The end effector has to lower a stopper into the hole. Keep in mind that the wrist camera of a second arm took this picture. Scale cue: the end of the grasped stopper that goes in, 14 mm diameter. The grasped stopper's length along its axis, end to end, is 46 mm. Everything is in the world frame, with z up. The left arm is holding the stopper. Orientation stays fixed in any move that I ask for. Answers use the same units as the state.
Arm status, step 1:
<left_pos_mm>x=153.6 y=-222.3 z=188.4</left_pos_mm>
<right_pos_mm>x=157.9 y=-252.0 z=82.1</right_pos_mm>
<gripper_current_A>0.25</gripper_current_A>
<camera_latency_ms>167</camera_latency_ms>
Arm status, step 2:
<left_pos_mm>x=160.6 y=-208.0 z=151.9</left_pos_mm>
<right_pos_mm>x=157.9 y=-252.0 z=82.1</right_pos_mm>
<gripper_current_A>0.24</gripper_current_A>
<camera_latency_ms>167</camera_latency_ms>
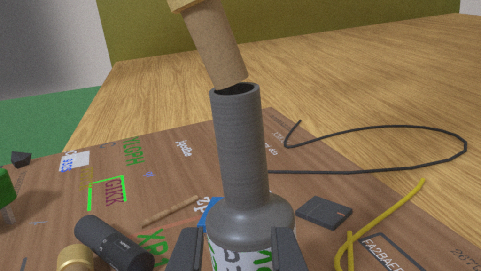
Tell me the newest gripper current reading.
0.24 A
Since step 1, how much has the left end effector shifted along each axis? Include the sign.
x=7.0 y=14.3 z=-36.5
